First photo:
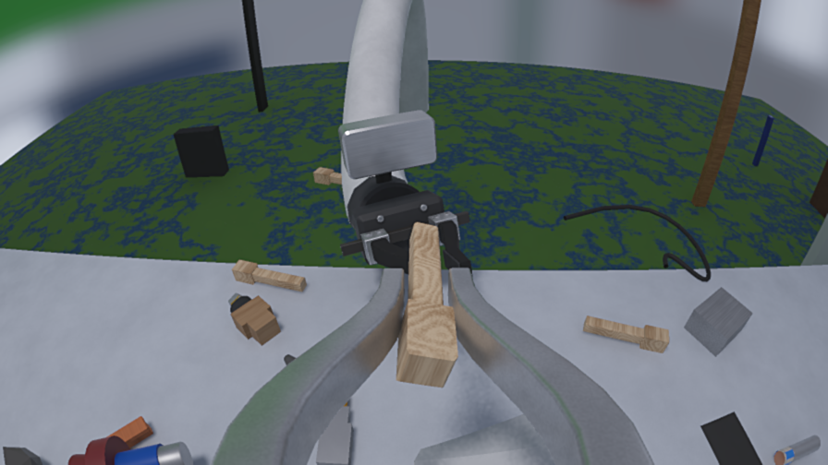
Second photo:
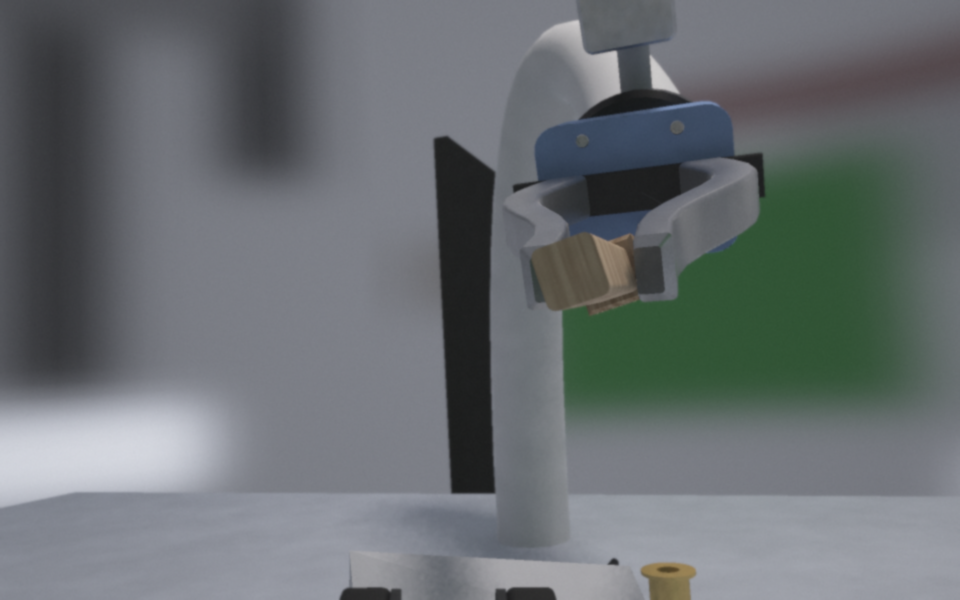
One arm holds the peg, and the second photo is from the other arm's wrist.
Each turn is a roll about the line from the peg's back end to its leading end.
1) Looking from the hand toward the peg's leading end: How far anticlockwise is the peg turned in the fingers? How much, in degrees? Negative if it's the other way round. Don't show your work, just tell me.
-14

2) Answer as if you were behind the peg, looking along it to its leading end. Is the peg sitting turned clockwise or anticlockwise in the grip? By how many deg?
clockwise, 14 degrees

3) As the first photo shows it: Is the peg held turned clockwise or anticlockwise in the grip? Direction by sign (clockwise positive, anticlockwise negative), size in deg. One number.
14

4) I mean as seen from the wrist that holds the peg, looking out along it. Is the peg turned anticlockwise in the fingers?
no
